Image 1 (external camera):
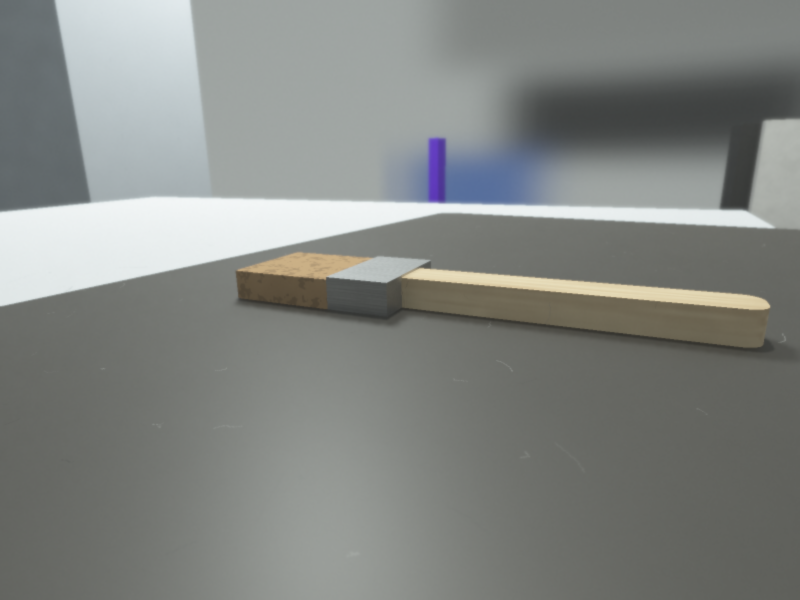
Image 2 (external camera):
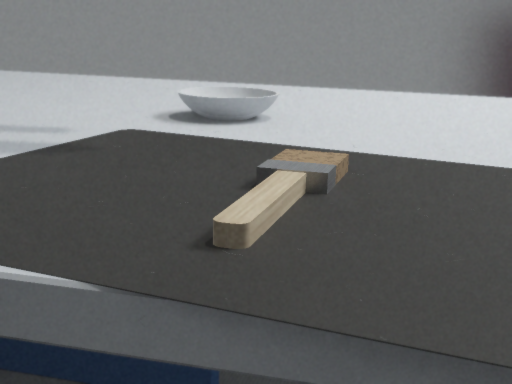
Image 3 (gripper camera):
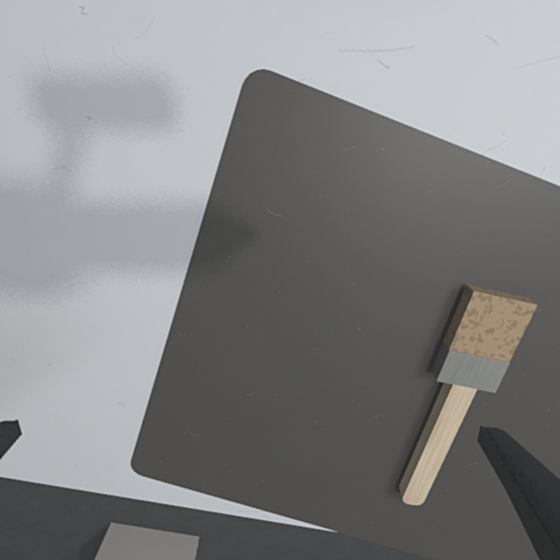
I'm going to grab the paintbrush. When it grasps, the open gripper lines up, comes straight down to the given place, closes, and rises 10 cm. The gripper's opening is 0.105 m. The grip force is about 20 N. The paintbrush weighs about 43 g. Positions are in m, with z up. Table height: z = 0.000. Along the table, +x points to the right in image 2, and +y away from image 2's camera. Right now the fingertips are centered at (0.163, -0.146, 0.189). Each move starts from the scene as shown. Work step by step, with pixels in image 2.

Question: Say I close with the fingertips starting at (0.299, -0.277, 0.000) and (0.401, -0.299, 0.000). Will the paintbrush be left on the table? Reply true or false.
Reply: Open fingertips: (305, 193) and (488, 207)
Their height above the table: 0.000 m
Way in: a finger hits the paintbrush at (303, 176).
Answer: true

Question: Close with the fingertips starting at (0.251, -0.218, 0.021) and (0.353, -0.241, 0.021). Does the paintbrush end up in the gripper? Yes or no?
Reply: Open fingertips: (228, 141) and (389, 151)
Their height above the table: 0.021 m
Way in: clear.
Between the pads: nothing. They close 0.009 m short of it.
Answer: No

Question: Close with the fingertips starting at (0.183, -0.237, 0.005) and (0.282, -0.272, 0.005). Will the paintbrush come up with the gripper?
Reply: Open fingertips: (122, 167) and (277, 183)
Their height above the table: 0.005 m
Way in: a finger hits the paintbrush at (279, 172).
Answer: No.
